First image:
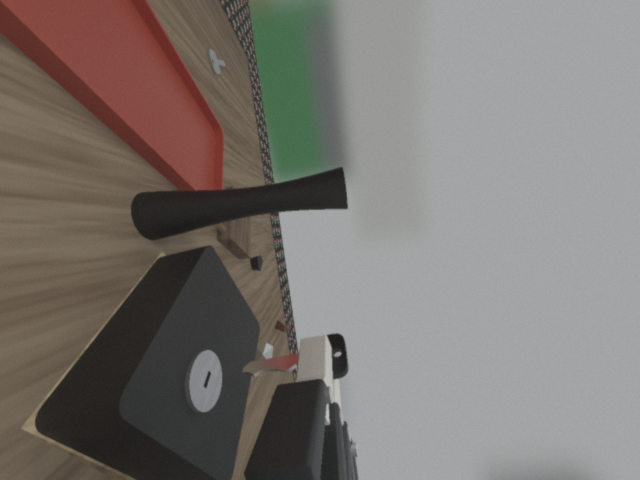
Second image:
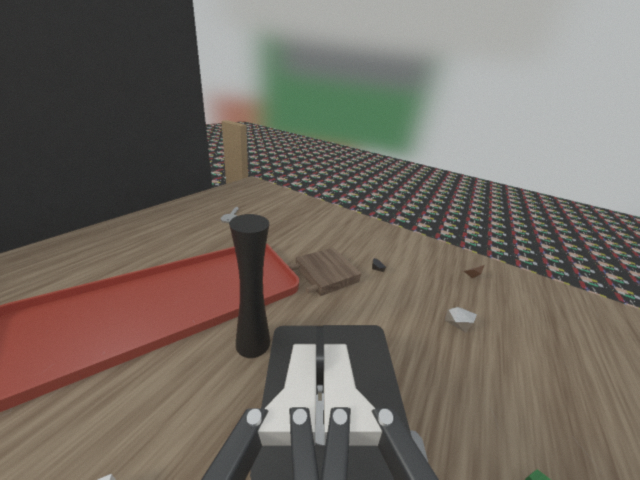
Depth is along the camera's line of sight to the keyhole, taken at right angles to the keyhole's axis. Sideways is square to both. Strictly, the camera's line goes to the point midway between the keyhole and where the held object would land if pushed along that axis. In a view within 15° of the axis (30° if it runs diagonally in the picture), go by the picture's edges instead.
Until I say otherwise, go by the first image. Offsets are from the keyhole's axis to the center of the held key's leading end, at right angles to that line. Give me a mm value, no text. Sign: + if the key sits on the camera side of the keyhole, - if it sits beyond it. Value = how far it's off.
3.2
